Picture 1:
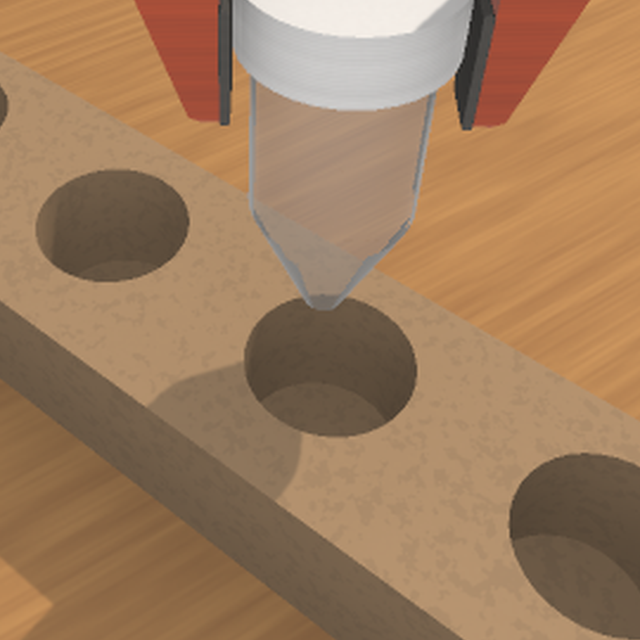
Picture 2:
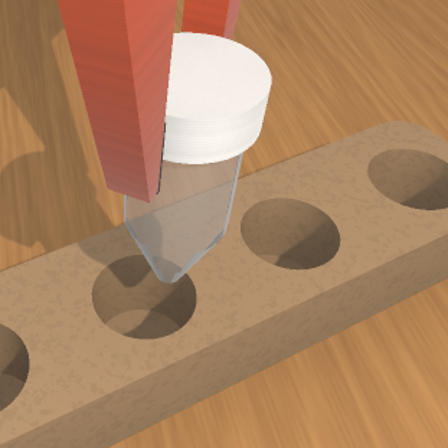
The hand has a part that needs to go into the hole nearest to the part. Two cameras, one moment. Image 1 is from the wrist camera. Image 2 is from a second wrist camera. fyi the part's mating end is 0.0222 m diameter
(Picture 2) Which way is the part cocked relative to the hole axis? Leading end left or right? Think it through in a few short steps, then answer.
Leading end at (168, 273)
50 mm back along its center line: (189, 99)
If it were straight, that would be at (182, 99)
The difference has a component of 7.4 px right
At about 5.62 px/mm, that's 7.4 / 5.62 = 1.3 mm
Its tail end leans asin(1.3 / 50) = 1° that way, so its leading end points left
=> left
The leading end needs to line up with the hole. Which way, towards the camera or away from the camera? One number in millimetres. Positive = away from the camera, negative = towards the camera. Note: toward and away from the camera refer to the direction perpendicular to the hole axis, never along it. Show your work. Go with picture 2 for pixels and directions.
Picture 2: leading end at (168, 273), hole at (143, 294)
Picture 1: leading end at (322, 295), hole at (330, 361)
Let g be the gap along the axis, d the offset away from picture 2's camera, and s the offset to the right in picture 2
s ≈ 5.5 mm
In picture 2 it looks 5.1 mm out along the axis: 0.6 g + 0.8 d - 0.02 s = 5.1
In picture 1 it looks 9.3 mm out along the axis: 0.58 g - 0.39 d + 0.71 s = 9.3
Solving: g = 9.1 mm, d = -0.3 mm
=> 0.3
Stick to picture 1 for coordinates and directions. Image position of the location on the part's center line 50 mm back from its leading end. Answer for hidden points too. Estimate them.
(349, 8)
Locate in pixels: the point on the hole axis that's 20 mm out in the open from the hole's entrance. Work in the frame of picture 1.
(341, 275)
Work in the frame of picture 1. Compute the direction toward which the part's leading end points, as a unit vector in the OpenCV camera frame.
[0.01, 0.70, 0.71]
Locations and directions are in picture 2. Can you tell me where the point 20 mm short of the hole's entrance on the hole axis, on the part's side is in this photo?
(146, 240)
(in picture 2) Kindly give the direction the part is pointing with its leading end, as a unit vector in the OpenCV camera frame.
[0.01, 0.70, 0.71]
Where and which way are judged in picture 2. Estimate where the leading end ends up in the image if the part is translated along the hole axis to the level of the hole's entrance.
(166, 297)
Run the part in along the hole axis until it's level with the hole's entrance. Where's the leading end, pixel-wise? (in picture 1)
(317, 333)
